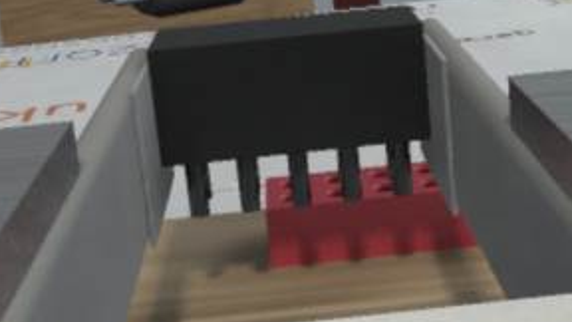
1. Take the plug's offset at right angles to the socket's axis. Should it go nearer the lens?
No
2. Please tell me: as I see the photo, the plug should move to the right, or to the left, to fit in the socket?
To the right
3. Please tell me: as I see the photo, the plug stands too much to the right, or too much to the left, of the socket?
Too much to the left
